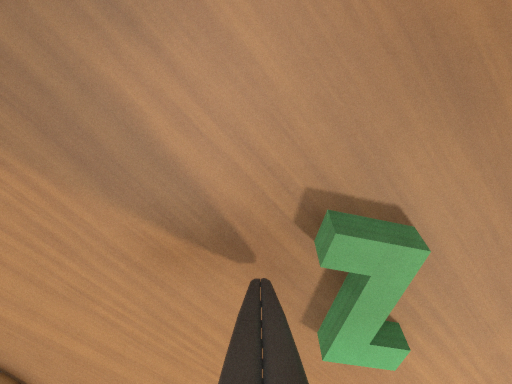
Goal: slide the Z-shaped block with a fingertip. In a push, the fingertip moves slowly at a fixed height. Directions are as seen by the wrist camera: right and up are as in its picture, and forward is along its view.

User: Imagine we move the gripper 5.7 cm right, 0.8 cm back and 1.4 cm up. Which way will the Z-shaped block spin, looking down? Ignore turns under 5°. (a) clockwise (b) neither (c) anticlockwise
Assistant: a

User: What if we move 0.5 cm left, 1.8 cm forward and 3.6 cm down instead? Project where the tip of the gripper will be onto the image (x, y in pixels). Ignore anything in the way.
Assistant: (248, 348)
